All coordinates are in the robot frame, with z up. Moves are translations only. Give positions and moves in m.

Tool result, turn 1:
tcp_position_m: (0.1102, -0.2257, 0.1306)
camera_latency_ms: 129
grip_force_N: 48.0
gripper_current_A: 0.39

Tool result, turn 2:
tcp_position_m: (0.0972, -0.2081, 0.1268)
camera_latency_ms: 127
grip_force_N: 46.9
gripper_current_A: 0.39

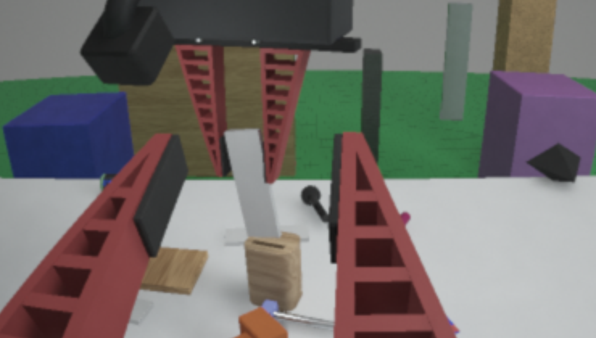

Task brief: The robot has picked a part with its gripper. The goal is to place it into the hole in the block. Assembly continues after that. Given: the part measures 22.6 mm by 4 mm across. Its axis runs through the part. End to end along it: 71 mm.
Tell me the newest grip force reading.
46.9 N

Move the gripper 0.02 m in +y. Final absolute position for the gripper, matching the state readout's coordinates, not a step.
(0.0972, -0.1881, 0.1268)
